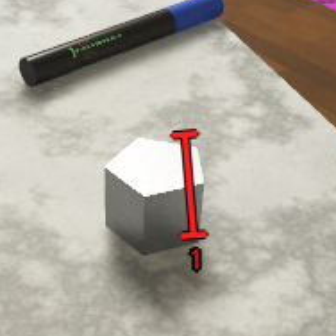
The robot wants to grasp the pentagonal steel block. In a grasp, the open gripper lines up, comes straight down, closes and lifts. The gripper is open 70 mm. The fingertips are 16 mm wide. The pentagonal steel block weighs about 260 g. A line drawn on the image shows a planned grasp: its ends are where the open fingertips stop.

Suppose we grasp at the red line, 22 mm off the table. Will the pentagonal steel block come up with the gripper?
Yes
